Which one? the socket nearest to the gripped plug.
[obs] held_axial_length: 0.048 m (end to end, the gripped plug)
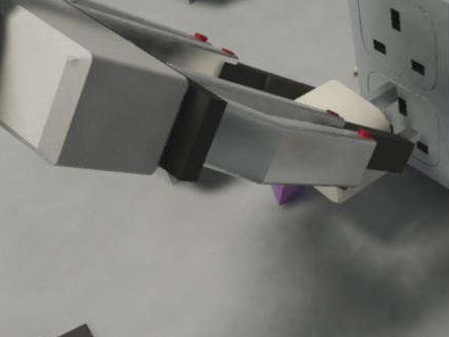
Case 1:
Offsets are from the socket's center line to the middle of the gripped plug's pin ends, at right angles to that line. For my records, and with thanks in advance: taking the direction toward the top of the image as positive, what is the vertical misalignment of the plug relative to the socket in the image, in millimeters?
+7.6 mm
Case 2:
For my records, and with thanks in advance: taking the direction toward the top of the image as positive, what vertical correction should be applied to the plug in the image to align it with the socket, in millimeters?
-7.6 mm
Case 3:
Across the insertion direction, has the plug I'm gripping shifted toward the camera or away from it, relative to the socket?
It has shifted toward the camera.
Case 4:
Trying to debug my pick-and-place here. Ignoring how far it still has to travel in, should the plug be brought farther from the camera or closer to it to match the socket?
Farther
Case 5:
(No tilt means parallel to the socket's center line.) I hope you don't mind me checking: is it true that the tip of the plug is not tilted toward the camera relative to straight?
No
